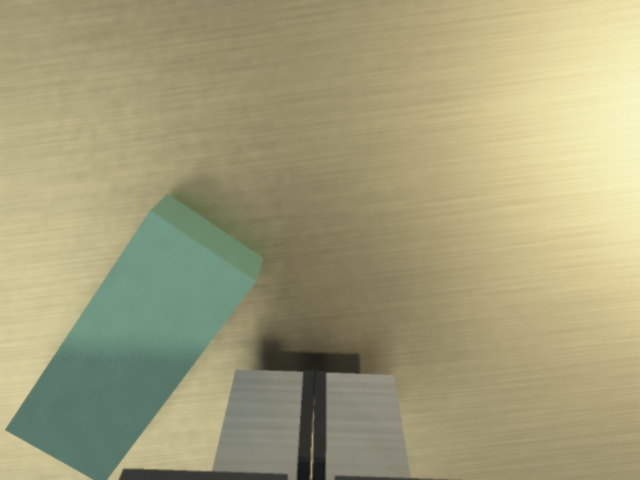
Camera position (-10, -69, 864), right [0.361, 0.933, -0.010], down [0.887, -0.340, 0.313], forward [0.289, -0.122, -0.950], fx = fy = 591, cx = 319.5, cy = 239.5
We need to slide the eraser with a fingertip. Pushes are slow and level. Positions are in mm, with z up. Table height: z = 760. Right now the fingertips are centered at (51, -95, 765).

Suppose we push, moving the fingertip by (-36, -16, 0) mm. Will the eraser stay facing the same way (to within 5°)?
No.
